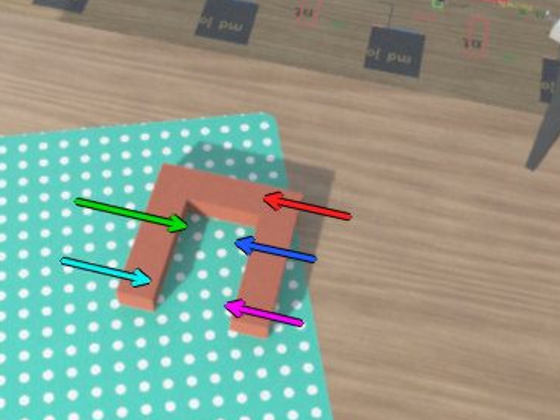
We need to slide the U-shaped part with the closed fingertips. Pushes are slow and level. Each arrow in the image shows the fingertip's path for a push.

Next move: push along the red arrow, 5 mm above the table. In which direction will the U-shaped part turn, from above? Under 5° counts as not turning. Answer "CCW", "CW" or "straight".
CCW
